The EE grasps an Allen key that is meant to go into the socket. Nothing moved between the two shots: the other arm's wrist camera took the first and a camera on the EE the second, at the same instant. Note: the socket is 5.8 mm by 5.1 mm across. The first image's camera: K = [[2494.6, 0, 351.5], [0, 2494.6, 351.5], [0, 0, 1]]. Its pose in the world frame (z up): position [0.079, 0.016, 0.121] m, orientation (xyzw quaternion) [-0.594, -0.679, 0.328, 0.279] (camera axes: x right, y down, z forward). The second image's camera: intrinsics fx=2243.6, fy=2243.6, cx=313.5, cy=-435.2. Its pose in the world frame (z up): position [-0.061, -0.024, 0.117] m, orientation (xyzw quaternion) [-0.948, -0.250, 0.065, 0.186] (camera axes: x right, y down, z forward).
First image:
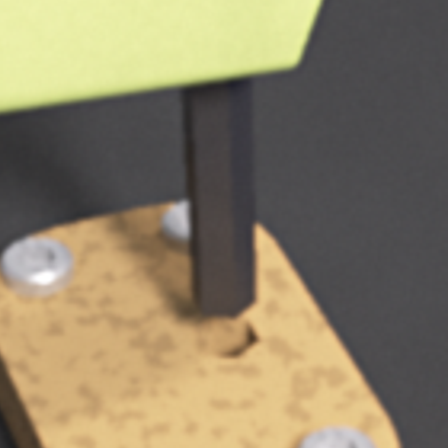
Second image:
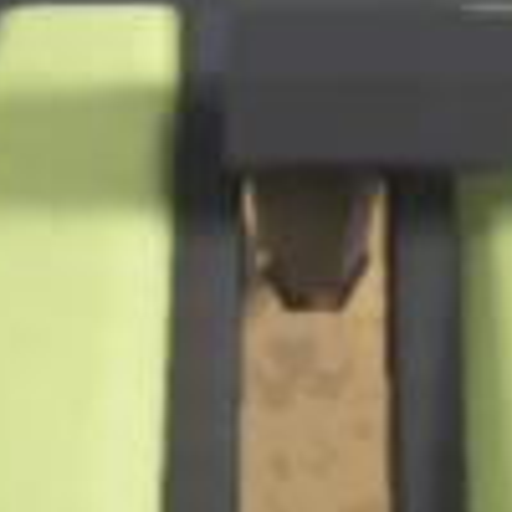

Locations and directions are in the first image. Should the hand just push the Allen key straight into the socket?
Yes. It's lined up and straight, so slide it straight in.
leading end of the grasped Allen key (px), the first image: (225, 302)
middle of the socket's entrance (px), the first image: (223, 337)
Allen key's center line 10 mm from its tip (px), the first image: (220, 198)
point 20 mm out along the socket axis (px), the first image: (211, 122)
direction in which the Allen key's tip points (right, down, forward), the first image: [0.00, 0.76, 0.65]
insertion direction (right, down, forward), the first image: [0.01, 0.78, 0.63]
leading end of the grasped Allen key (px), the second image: (313, 247)
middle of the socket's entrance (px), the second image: (314, 259)
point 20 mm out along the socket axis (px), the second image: (299, 211)
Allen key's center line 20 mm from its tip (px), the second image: (313, 195)
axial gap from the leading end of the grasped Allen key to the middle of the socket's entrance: 3.4 mm
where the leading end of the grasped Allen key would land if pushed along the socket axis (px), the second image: (316, 254)
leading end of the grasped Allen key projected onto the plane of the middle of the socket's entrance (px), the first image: (226, 337)
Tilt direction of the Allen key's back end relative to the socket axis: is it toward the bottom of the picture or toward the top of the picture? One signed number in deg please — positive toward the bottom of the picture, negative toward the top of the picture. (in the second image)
0
